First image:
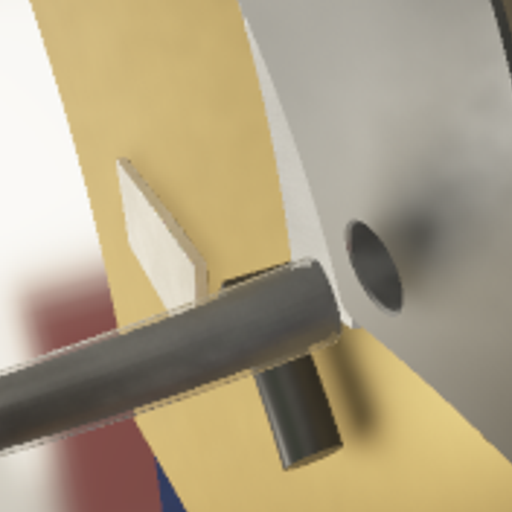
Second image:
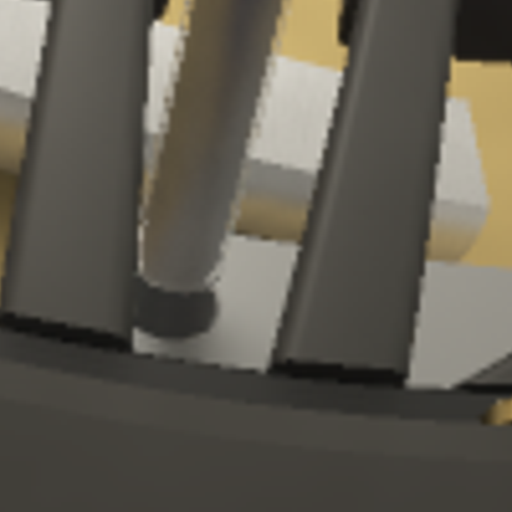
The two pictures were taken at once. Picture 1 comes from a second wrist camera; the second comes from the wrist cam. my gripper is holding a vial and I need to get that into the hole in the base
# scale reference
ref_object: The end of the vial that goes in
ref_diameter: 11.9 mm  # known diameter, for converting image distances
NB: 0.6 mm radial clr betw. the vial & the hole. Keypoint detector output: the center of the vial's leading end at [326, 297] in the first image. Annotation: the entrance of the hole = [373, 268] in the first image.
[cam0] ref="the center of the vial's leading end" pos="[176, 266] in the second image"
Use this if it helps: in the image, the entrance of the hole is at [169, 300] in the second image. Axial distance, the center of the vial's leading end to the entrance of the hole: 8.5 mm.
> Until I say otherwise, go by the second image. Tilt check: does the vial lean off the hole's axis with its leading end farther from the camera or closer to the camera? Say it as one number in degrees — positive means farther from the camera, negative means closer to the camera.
-10
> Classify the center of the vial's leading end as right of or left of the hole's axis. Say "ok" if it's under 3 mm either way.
ok
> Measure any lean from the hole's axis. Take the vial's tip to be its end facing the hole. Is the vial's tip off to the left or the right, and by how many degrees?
The left, 2°
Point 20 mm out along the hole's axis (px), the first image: [254, 336]
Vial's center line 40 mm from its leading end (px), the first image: [56, 395]
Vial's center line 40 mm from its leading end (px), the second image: [234, 17]
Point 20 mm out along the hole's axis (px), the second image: [185, 208]
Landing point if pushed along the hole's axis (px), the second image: [169, 303]
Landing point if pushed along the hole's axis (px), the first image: [375, 268]
